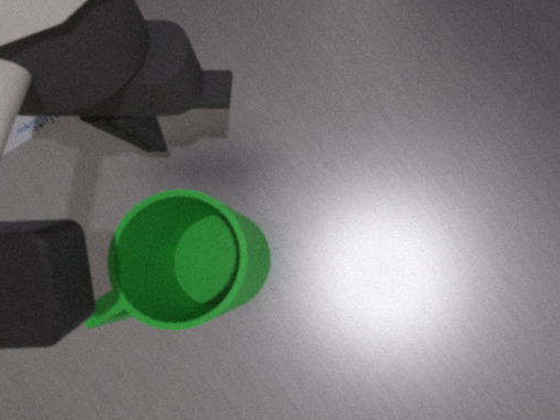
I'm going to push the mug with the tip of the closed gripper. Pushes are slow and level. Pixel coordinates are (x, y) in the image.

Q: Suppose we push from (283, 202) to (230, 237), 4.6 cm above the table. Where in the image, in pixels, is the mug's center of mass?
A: (196, 264)

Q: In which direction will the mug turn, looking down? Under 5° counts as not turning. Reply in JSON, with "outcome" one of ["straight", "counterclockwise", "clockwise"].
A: {"outcome": "straight"}
